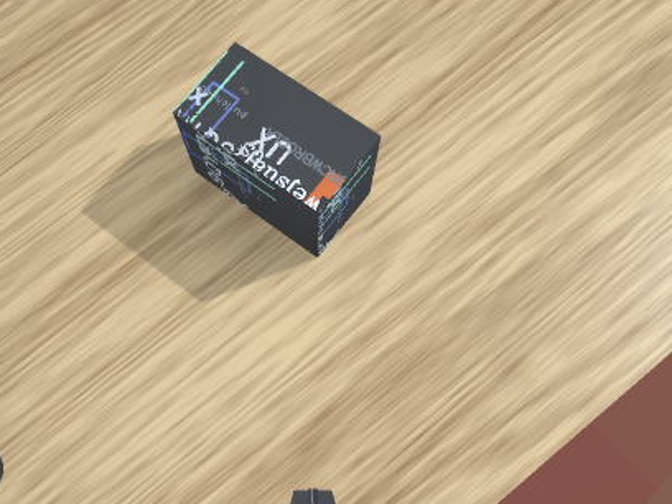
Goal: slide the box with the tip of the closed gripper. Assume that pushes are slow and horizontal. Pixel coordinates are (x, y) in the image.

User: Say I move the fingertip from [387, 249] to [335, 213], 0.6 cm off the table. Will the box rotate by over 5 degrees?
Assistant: No
